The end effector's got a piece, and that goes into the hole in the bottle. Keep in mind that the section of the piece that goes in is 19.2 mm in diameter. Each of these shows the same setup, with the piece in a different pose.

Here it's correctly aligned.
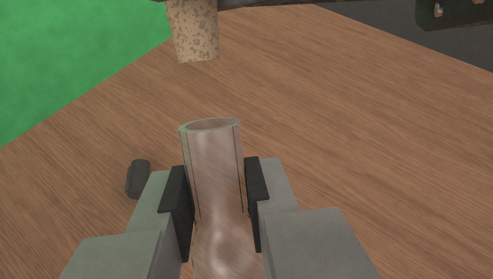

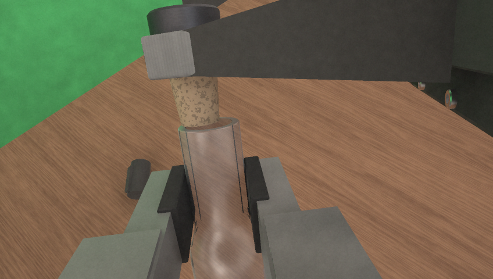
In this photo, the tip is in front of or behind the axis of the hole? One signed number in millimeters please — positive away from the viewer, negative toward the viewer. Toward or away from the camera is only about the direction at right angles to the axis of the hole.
+1.8
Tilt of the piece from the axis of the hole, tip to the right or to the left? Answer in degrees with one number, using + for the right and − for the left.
0
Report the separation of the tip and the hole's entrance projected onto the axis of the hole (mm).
0.8 mm

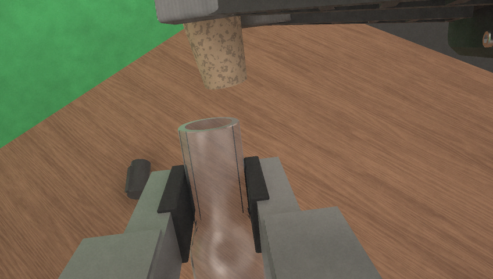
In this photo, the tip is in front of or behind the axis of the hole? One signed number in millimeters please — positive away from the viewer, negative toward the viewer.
-9.6
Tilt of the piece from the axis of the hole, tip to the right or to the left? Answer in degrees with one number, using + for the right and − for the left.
+6
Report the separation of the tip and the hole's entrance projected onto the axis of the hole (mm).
16.5 mm

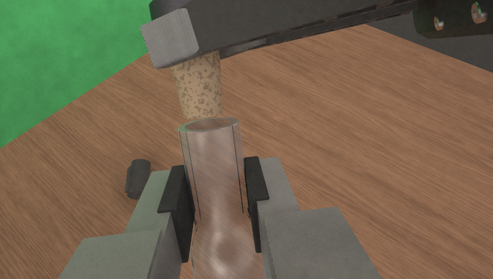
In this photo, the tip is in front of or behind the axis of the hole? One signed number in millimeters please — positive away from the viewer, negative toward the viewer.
+0.7
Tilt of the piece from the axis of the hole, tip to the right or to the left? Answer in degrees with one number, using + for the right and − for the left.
0
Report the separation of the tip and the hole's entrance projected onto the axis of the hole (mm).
4.0 mm

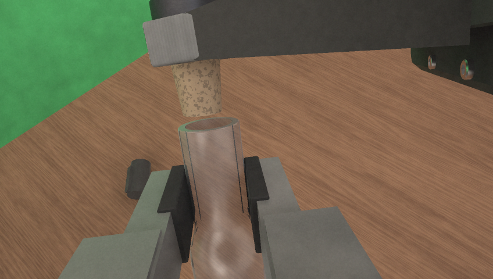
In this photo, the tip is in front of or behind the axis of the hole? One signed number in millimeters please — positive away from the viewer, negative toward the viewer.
+0.7
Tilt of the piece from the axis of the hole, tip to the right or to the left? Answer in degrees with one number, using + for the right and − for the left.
-1
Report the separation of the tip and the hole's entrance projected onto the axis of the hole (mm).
4.8 mm
